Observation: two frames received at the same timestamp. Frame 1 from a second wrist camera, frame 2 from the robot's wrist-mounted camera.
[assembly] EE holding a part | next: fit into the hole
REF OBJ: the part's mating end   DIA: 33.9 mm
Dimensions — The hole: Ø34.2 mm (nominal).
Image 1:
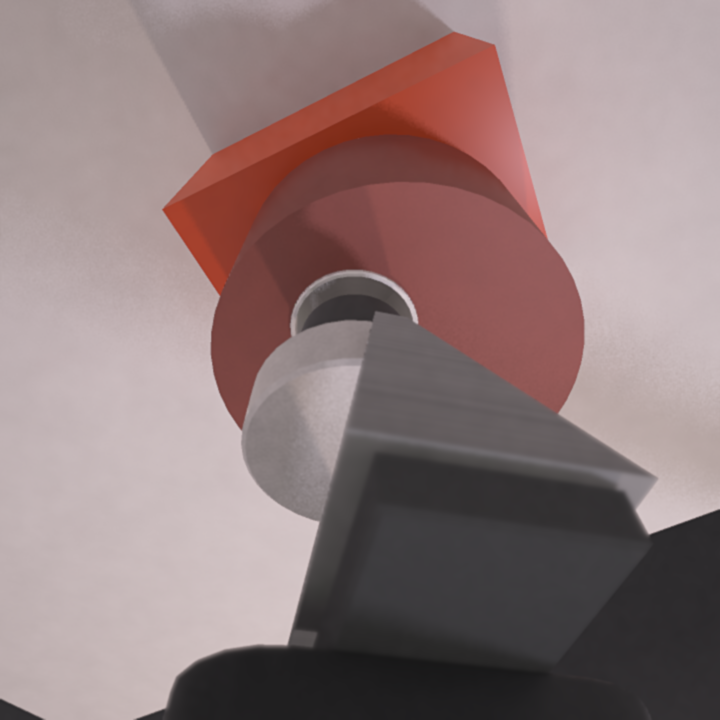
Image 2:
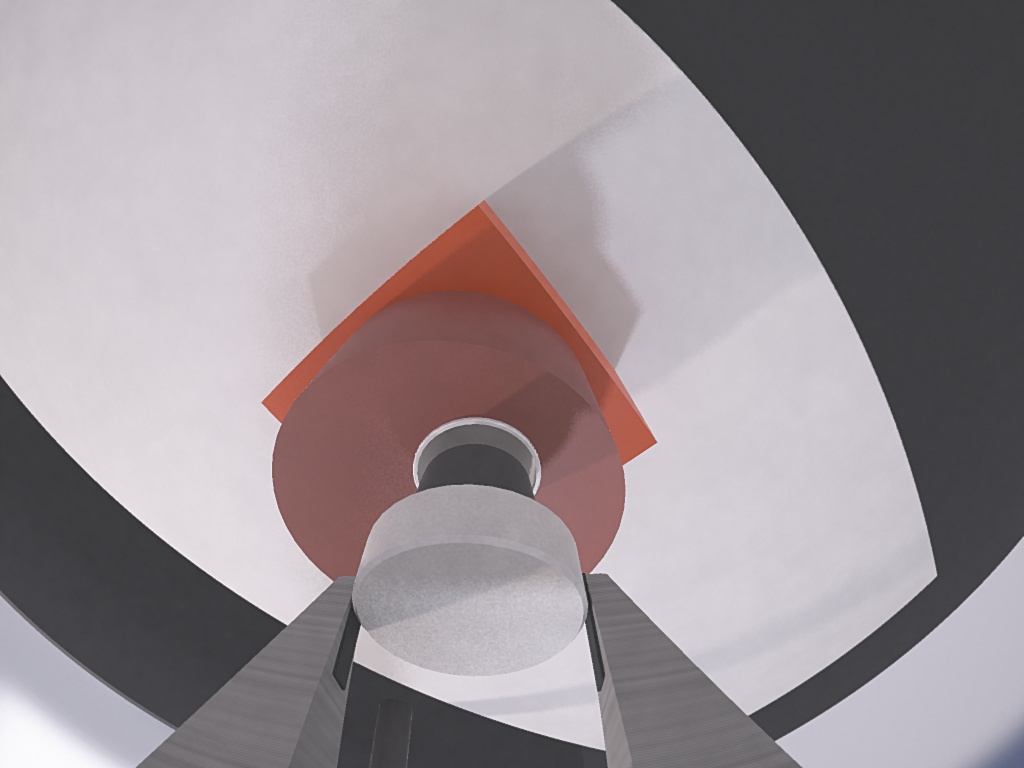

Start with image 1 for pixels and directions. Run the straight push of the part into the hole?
Yes. It's lined up and straight, so push it straight in.
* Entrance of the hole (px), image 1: (354, 330)
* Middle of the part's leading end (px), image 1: (354, 342)
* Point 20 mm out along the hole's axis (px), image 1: (354, 370)
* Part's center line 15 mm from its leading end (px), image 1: (354, 373)
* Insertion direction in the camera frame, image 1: [-0.01, -0.55, 0.83]
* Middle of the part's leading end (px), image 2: (475, 490)
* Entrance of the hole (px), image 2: (476, 476)
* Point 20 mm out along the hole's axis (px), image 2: (474, 522)
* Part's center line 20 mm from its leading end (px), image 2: (473, 540)
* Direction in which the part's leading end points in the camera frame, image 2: [-0.03, -0.41, 0.91]
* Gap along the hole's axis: 6.5 mm
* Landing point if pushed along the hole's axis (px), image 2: (476, 476)
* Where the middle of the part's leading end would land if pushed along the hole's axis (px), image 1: (354, 330)
